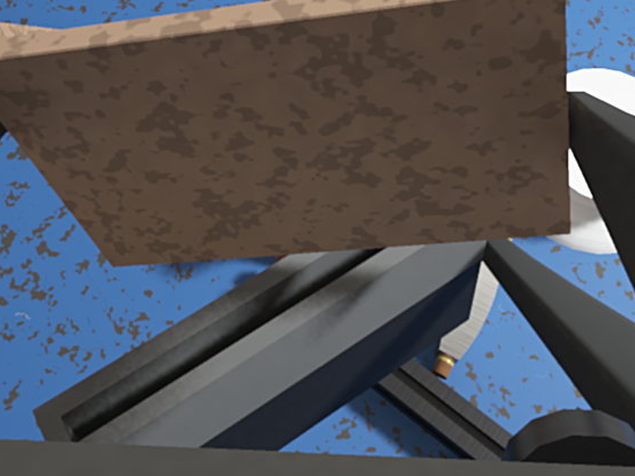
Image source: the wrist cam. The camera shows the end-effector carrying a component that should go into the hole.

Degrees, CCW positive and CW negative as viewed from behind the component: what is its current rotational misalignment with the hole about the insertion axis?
-36°
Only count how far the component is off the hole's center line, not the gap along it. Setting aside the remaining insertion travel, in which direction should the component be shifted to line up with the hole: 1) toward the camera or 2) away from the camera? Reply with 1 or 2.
1
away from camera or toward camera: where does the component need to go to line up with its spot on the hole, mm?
toward camera, 4 mm
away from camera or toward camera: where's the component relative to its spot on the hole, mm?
away from camera, 4 mm
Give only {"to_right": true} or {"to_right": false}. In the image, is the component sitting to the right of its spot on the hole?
{"to_right": true}
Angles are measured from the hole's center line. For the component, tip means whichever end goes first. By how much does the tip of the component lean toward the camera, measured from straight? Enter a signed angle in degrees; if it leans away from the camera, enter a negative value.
5°
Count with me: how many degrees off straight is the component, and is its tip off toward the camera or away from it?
5 degrees, toward the camera.
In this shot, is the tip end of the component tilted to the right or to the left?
It's tilted to the right.
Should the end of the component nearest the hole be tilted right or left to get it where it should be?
left
